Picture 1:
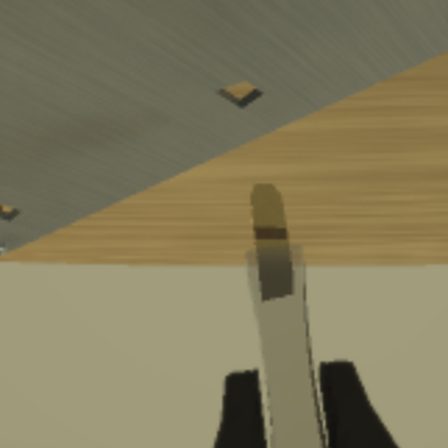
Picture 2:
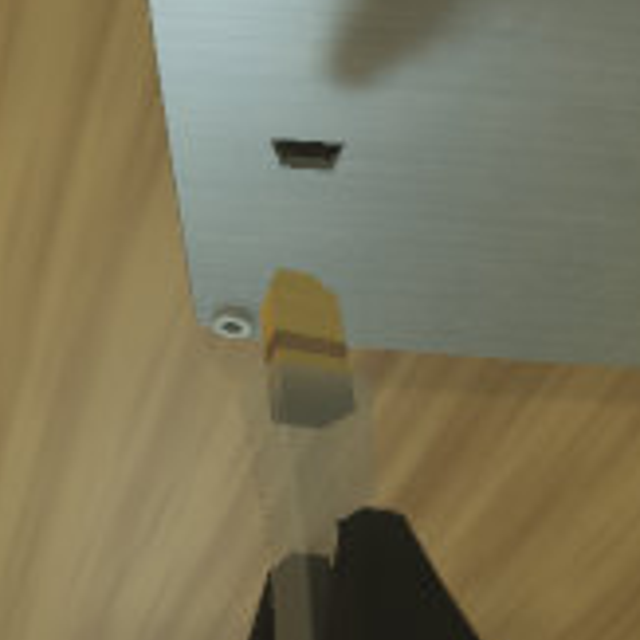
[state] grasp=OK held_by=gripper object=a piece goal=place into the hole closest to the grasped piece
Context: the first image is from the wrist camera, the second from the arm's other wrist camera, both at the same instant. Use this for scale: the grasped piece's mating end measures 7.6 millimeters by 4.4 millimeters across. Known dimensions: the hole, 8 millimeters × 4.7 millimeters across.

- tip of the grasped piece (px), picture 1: (264, 190)
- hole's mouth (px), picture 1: (241, 94)
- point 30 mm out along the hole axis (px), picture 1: (287, 283)
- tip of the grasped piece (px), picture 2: (290, 277)
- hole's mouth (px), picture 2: (307, 155)
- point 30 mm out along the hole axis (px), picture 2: (275, 404)
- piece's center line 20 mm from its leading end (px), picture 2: (314, 460)
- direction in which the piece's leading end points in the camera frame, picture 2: [-0.11, -0.80, 0.60]
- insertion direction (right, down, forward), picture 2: [0.11, -0.80, 0.59]
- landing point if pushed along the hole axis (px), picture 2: (306, 154)
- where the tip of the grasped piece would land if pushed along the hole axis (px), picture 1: (241, 94)
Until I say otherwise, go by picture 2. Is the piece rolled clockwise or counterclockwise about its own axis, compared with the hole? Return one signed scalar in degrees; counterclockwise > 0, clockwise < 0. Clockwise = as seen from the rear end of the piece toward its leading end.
-29
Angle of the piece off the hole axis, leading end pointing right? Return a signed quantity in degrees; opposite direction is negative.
-12
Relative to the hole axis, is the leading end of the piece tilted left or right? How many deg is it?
12° left
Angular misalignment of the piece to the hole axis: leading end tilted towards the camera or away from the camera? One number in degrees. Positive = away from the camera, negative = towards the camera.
1
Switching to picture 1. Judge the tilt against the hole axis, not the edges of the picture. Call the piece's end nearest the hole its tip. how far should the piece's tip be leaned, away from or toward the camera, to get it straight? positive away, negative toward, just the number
-11°
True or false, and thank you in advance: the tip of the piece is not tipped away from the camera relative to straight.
False
